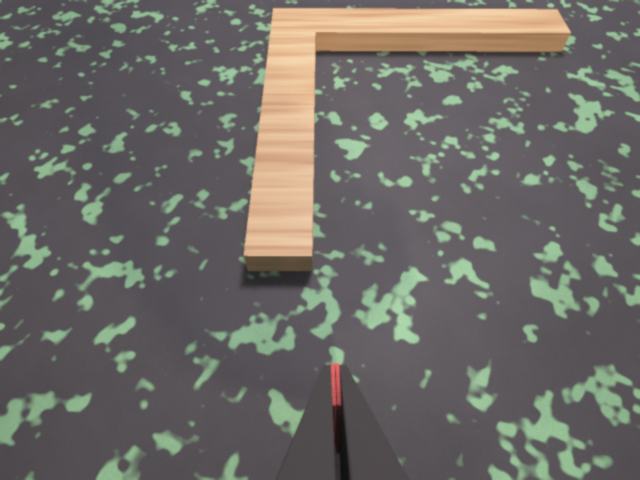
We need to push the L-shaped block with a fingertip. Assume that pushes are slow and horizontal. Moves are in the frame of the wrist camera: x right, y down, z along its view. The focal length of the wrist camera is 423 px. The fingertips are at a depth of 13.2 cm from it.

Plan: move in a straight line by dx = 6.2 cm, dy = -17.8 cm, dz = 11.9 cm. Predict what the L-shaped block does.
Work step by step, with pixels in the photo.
The push goes from (334, 385) to (432, 17).
In the photo, it goes mostly up.
The center of mass is at (363, 71).
The push's line passes right of the center of mass.
Pushing up, right of the center of mass, turns it counterclockwise.
Answer: It slides, and turns counterclockwise by about 5° (seen from above).

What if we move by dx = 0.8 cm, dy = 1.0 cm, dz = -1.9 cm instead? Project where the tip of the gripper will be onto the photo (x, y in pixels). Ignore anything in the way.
(366, 447)

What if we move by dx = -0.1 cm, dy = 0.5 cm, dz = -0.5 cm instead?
(330, 407)

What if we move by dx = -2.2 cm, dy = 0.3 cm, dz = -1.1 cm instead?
(257, 409)
